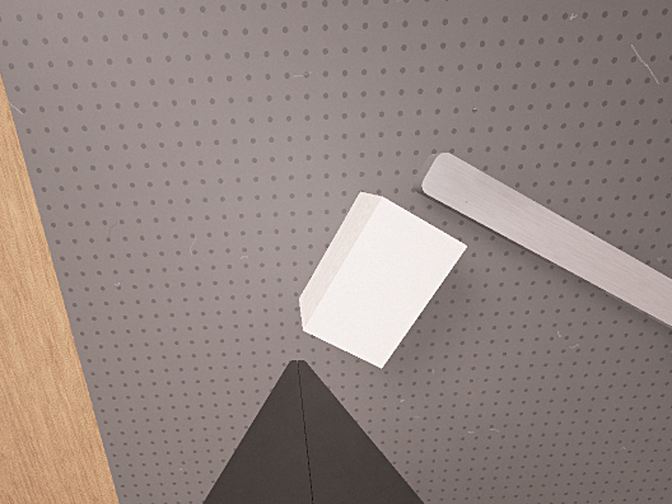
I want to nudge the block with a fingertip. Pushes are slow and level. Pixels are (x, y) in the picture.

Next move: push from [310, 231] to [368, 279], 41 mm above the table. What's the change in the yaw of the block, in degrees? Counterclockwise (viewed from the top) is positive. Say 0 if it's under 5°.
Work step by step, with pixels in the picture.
In the picture, it goes mostly right.
The center of mass is at [370, 276]. Projected to the push's height, it's at [378, 285].
The push's line passes through the center of mass.
Pushing right, through the center of mass, slides it with almost no turn.
Answer: 0
